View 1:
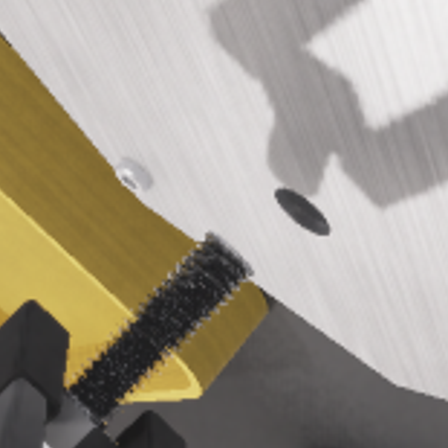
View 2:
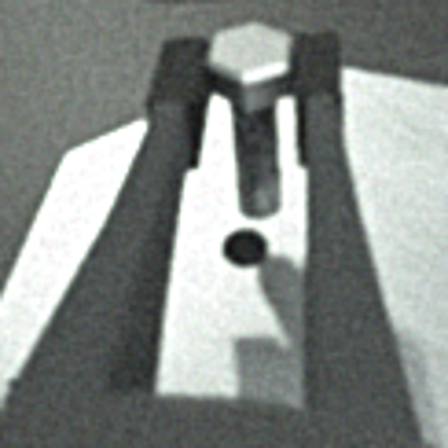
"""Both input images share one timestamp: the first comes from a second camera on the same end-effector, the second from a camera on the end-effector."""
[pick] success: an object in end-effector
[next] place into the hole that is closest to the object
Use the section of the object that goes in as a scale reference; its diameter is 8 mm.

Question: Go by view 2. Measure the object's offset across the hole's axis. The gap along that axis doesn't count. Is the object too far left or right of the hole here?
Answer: right
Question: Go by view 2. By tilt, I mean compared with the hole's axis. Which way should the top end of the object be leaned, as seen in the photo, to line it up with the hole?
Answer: Left
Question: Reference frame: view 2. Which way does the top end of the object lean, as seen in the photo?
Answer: Right
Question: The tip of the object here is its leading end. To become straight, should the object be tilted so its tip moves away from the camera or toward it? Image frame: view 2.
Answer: It should be tilted so its tip moves away from the camera.
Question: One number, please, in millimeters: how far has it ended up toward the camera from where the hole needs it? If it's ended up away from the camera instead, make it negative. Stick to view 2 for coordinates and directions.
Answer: -1.7 mm
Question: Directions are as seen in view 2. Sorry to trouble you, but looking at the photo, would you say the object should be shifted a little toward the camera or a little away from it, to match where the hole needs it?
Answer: toward
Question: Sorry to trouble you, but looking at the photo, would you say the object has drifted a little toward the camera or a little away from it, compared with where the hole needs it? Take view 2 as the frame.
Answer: away
